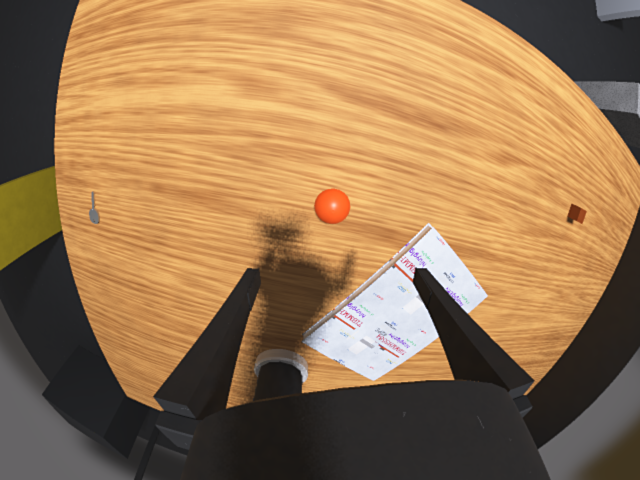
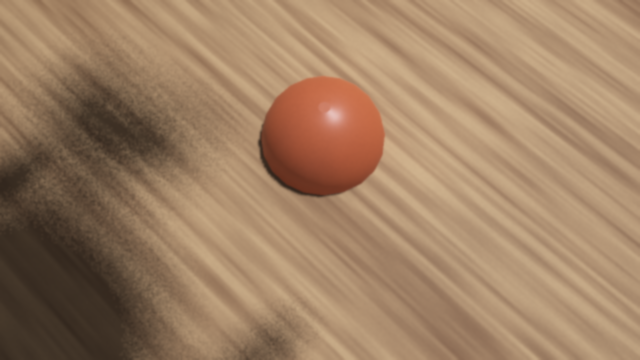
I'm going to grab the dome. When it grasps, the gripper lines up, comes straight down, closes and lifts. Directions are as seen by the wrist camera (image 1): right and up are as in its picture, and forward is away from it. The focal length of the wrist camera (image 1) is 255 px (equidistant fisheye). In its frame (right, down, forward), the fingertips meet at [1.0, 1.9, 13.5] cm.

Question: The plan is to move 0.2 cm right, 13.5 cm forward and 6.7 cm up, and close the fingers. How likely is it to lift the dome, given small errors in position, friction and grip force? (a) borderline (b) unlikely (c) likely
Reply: a
